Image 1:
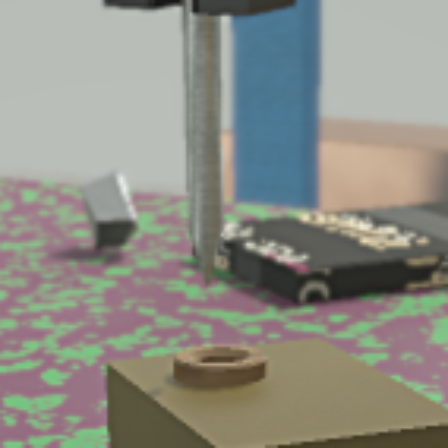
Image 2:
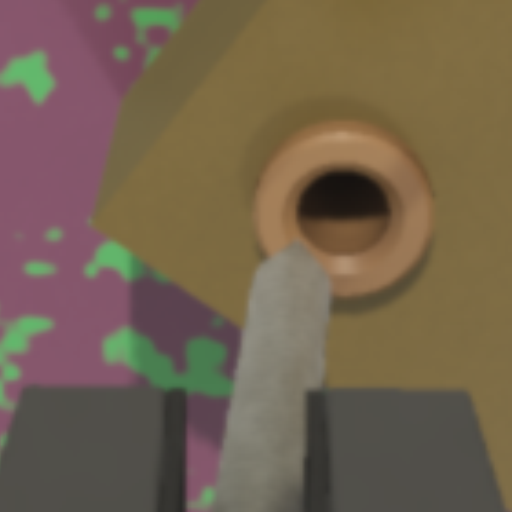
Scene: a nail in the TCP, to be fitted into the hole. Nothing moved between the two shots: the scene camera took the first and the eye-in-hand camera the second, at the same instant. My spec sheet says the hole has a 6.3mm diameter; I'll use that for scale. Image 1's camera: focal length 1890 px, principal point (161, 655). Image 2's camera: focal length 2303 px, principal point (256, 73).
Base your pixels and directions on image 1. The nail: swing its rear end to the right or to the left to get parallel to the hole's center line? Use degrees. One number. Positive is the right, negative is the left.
1
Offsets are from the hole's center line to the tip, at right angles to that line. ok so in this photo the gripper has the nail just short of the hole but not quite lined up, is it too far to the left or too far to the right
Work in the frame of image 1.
too far to the left
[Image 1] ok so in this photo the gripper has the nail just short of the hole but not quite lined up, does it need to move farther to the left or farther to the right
farther to the right
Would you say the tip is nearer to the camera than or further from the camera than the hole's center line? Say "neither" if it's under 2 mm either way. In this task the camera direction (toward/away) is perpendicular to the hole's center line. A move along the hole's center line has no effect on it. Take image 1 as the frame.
further
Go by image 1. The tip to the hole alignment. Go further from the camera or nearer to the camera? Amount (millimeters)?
3.2 mm nearer
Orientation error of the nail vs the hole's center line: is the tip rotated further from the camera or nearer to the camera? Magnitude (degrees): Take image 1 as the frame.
3° nearer
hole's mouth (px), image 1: (219, 355)
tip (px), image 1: (208, 284)
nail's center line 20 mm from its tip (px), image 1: (203, 124)
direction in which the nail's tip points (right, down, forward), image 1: [0.04, 0.94, 0.34]
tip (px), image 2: (297, 245)
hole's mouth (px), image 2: (343, 218)
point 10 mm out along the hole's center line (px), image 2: (343, 283)
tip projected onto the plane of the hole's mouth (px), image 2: (299, 191)
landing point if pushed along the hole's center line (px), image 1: (209, 349)
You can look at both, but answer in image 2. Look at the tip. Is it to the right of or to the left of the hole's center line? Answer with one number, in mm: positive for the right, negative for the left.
-2.9
